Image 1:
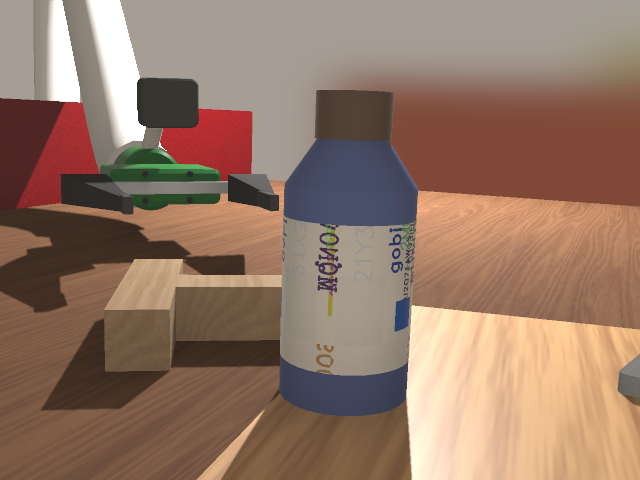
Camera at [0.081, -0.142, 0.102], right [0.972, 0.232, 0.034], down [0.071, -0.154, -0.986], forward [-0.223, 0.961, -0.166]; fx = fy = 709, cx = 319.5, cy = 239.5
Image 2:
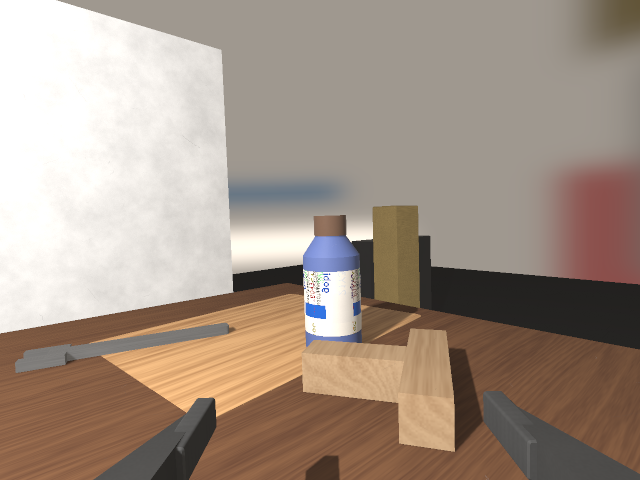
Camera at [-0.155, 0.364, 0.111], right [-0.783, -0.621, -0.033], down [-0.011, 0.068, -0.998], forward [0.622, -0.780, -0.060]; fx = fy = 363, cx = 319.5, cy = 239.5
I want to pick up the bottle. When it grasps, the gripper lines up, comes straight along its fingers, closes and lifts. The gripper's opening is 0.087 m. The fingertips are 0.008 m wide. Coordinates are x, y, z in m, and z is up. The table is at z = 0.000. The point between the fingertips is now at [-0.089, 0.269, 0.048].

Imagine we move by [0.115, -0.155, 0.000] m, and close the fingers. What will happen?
It's held firmly, and lifts cleanly.

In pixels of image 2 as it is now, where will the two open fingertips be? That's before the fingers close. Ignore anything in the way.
[286, 291] and [388, 288]

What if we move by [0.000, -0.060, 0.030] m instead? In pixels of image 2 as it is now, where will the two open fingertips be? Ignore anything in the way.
[325, 291] and [518, 285]
